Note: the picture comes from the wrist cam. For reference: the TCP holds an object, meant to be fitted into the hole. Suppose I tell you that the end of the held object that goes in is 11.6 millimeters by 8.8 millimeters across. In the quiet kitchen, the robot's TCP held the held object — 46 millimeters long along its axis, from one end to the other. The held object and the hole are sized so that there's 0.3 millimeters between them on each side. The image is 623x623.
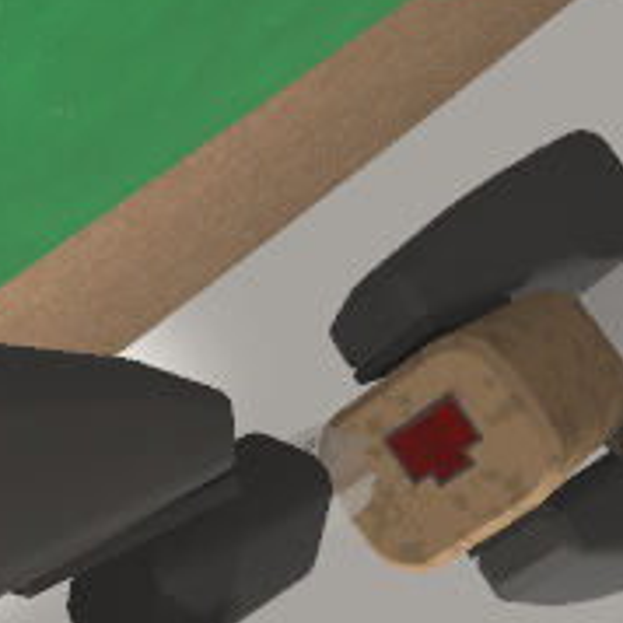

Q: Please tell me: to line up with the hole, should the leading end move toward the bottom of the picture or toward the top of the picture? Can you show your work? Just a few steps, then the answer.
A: Leading end at (335, 471), hole at (432, 439)
Gap along the axis ≈ 26.1 mm
Pushed straight in, it lands at (419, 421)
Its miss has a component of 16.0 px toward the top of the picture
Scale that way ≈ 6.7 px/mm
Offset = 16.0 / 6.7 = 2.4 mm
=> down
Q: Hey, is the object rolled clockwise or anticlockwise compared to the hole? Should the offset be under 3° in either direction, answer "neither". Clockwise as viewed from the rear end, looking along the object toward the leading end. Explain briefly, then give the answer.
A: Across its leading end, its midline runs from (305, 459) to (365, 484)
Matched to the hole, that would run from (315, 443) to (354, 500)
So it's rolled about 37° anticlockwise
=> anticlockwise
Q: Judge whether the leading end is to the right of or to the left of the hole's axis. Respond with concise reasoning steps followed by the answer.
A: Leading end at (335, 471), hole at (432, 439)
Gap along the axis ≈ 26.1 mm
Pushed straight in, it lands at (419, 421)
Its miss has a component of 13.2 px to the left
Scale that way ≈ 6.51 px/mm
Offset = 13.2 / 6.51 = 2.0 mm
=> left
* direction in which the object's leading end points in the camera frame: [0.53, -0.02, 0.85]
